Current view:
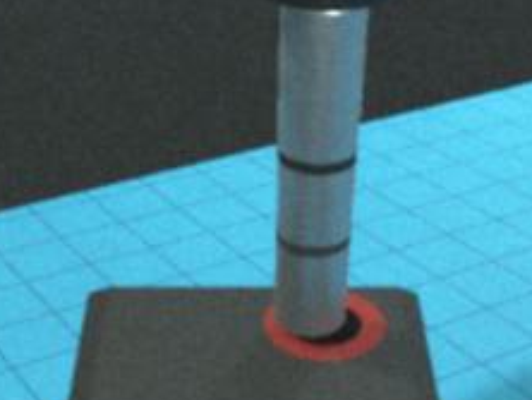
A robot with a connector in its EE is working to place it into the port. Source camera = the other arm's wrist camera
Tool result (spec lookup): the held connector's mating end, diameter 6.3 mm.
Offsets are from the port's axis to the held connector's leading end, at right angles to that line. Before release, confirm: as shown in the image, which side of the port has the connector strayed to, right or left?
Left

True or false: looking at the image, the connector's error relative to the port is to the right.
False

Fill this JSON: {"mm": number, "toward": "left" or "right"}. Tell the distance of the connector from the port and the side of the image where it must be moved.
{"mm": 1.4, "toward": "right"}
